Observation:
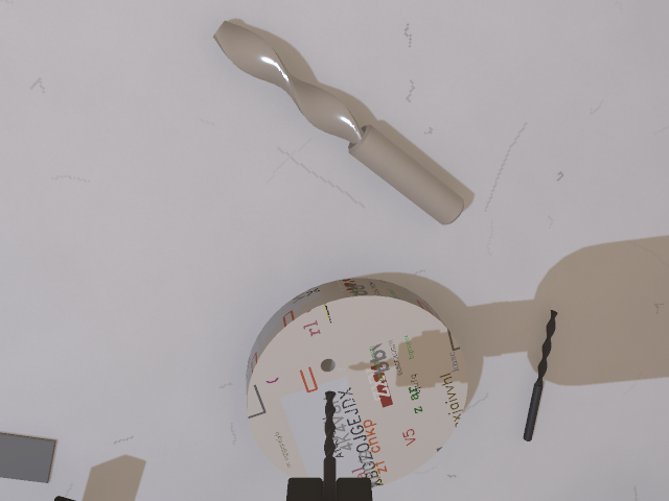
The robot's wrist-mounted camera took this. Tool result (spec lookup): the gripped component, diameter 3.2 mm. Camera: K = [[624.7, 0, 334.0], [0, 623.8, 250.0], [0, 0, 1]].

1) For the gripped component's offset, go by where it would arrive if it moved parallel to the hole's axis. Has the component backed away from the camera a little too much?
Yes
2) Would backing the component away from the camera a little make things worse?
Yes
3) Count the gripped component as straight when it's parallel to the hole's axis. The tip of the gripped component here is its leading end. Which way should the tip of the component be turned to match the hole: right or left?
Left
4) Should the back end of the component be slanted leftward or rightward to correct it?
It should be slanted rightward.
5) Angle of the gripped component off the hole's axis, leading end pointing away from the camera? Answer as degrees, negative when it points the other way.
-1
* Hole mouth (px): (328, 365)
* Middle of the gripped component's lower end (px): (330, 393)
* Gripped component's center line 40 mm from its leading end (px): (329, 493)
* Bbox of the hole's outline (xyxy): [320, 359, 335, 372]
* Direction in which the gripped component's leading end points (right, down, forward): [0.00, -0.38, 0.93]
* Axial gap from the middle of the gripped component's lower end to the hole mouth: 12.2 mm
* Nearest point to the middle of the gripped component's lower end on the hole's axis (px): (334, 386)
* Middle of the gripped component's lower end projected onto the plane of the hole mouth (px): (324, 371)
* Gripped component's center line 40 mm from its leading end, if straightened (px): (355, 484)
